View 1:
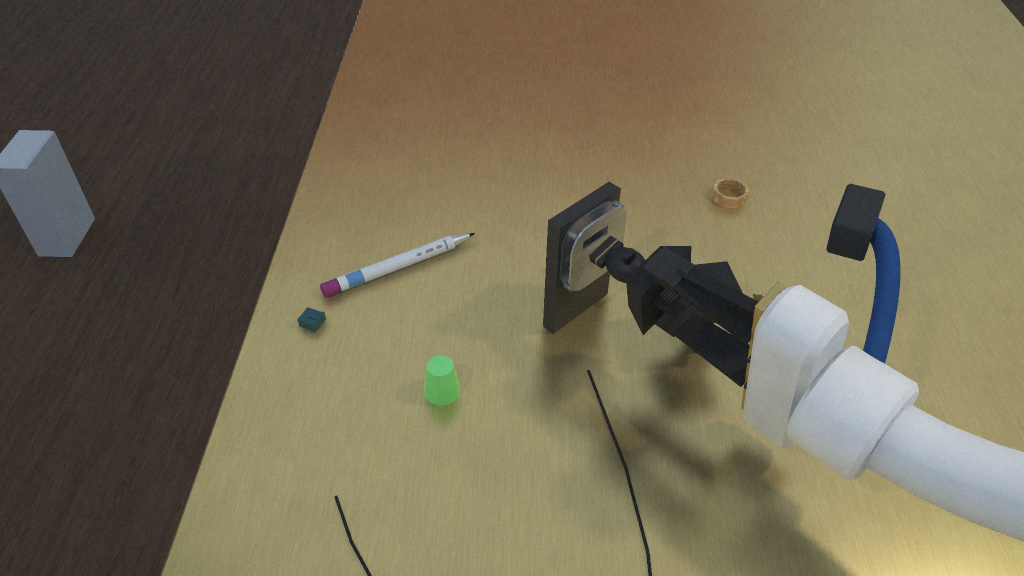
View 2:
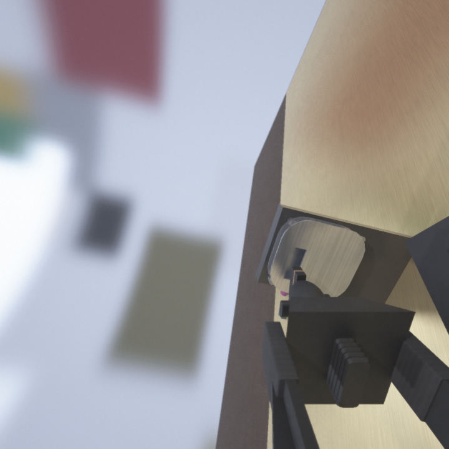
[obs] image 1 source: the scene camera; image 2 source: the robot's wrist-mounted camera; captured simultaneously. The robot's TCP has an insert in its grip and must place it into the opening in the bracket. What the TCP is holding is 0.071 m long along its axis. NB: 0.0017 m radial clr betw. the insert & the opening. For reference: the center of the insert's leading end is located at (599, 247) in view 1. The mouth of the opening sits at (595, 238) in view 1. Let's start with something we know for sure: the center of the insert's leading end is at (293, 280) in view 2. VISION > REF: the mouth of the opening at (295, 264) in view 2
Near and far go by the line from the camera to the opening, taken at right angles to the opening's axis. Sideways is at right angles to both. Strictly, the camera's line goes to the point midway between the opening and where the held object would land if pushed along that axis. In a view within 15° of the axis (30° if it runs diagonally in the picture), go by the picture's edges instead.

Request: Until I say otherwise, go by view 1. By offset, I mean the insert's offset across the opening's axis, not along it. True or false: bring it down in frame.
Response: False

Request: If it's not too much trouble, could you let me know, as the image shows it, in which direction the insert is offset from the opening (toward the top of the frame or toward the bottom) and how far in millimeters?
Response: Toward the bottom of the frame, 4 mm

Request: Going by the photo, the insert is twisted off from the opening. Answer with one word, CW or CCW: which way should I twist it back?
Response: CW

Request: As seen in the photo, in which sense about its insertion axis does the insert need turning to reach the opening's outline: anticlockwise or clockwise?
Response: clockwise

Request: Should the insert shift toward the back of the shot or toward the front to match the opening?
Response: Toward the back

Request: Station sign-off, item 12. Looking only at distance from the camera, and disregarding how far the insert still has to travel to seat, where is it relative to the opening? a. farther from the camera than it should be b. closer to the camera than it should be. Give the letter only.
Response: b

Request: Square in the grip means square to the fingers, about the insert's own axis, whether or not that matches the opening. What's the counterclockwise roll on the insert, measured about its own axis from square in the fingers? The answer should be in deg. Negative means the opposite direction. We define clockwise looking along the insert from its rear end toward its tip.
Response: 0
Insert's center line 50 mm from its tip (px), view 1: (653, 282)
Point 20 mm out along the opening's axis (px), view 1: (615, 251)
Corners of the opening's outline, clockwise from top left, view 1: (583, 241), (608, 225), (607, 234), (582, 251)
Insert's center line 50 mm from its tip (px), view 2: (327, 339)
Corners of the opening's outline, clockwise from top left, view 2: (295, 247), (307, 250), (294, 281), (283, 278)
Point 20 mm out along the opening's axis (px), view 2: (305, 279)
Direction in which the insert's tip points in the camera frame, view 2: [0.00, -0.31, 0.95]
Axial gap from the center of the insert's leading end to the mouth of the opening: 11 mm
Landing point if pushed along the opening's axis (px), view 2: (289, 272)
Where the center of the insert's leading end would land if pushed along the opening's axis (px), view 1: (588, 240)
